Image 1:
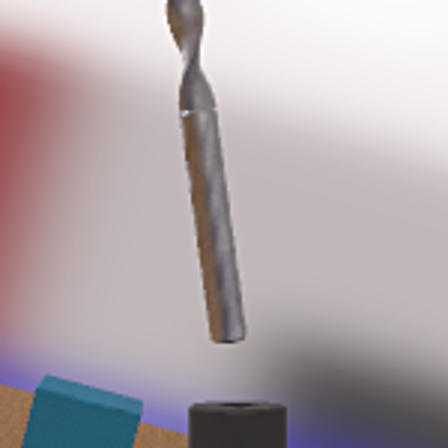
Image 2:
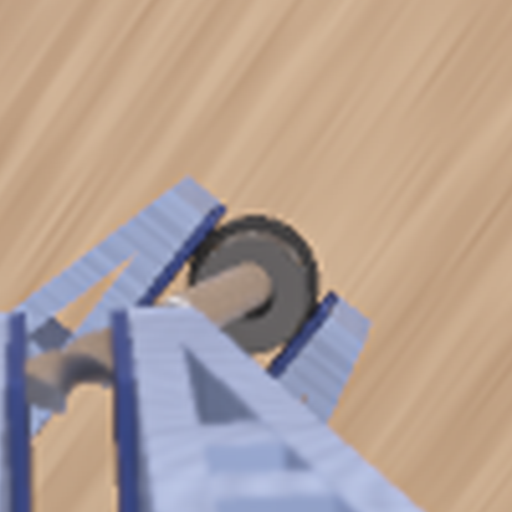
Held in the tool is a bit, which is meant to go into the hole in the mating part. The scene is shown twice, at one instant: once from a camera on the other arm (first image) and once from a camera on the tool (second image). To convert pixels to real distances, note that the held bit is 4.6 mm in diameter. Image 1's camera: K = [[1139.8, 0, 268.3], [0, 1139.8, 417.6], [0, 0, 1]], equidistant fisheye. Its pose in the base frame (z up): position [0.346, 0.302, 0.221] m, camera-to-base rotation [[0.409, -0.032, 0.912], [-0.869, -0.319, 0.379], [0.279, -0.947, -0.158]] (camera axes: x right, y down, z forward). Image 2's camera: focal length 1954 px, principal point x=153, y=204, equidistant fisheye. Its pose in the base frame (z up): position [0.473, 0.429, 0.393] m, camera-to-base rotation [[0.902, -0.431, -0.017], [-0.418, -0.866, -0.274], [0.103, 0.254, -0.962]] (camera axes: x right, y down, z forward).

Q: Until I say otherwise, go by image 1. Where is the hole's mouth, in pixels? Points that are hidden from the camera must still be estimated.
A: x=238, y=405

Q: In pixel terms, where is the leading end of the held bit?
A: x=229, y=340

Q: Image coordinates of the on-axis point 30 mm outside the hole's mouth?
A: x=239, y=164

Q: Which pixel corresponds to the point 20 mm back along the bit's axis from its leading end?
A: x=207, y=182

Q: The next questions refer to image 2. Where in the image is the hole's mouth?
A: x=250, y=297

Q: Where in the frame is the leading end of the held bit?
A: x=249, y=285

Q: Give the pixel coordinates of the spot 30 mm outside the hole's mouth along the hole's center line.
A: x=244, y=323

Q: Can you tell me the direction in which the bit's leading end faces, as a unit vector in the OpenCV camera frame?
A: [0.28, -0.08, 0.96]

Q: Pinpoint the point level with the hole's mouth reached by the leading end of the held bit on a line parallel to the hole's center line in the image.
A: x=250, y=279

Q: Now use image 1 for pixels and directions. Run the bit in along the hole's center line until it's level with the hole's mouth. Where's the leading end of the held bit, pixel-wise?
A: x=229, y=404

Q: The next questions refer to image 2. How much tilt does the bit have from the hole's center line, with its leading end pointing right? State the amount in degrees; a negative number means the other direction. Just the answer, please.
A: +12

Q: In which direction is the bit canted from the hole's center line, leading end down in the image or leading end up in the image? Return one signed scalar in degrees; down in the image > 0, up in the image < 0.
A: -3

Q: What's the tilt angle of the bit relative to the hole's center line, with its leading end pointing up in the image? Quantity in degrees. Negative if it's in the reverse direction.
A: +3

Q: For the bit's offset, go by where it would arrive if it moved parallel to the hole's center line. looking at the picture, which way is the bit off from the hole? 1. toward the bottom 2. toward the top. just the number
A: 2

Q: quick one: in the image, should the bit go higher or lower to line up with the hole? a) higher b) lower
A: b

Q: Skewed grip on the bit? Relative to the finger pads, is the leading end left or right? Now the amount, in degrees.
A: 19 degrees right

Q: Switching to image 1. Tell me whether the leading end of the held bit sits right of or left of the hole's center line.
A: Left
